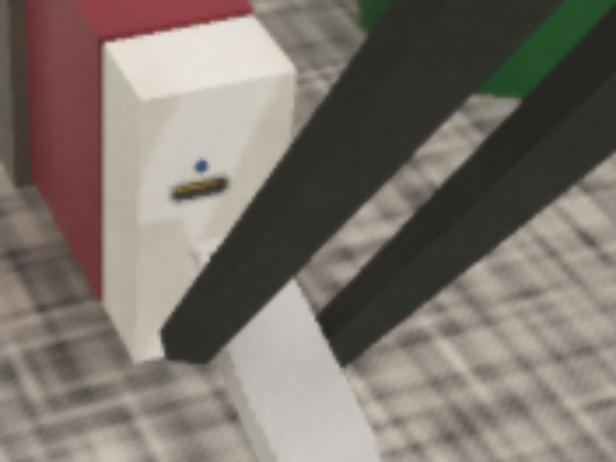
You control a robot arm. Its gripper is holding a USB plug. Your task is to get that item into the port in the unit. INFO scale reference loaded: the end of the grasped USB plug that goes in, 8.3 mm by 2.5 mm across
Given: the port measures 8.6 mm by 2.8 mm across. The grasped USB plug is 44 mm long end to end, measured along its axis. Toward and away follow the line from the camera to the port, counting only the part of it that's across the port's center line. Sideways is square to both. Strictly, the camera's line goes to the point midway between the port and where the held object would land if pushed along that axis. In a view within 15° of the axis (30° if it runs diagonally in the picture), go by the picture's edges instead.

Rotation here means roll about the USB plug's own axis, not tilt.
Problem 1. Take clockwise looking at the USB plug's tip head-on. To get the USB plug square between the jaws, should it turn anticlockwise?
yes
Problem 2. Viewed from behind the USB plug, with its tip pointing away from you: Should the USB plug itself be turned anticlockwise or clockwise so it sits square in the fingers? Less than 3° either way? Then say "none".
clockwise
